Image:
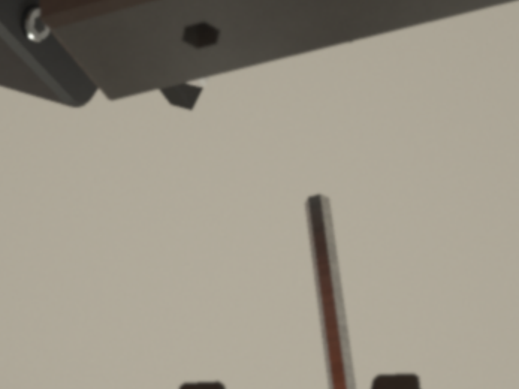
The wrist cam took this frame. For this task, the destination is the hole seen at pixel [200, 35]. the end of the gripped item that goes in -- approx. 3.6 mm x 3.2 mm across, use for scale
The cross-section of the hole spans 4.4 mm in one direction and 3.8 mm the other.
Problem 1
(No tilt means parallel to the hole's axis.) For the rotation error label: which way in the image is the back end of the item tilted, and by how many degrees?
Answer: Right, 2°
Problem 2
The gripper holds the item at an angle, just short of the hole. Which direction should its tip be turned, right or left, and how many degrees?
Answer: Right, 2 degrees
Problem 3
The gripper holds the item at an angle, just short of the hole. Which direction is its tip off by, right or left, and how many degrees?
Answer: Left, 2 degrees
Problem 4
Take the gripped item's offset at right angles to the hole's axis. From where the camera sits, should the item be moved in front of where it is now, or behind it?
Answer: in front
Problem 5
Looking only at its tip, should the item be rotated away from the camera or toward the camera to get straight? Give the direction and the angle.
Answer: Toward the camera, 3°
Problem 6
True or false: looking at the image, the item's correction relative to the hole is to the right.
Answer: False
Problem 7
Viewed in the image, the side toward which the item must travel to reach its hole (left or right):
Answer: Left
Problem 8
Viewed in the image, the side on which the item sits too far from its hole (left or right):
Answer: Right
